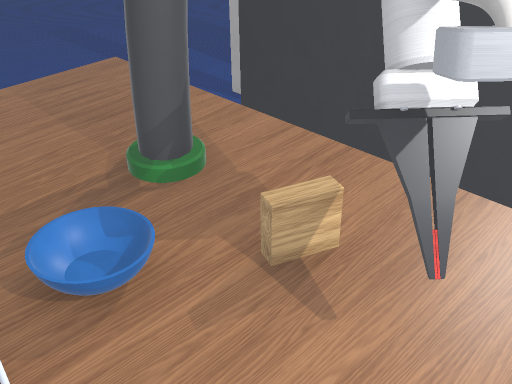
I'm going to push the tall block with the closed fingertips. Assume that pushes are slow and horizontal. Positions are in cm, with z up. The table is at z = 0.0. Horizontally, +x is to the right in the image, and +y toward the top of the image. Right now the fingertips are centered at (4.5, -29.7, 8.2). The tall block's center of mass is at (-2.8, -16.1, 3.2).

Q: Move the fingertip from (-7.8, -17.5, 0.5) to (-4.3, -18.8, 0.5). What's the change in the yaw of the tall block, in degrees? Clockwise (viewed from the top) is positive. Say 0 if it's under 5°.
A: -23
